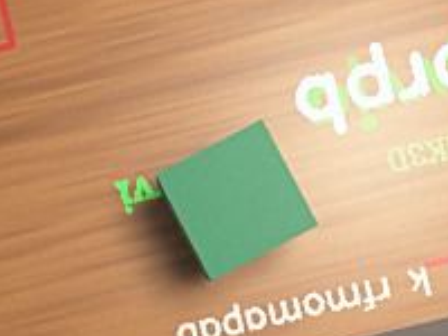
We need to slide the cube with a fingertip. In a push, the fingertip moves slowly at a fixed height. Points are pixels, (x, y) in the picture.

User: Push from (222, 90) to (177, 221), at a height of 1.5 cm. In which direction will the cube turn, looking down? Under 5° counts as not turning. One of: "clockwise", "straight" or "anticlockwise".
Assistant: anticlockwise
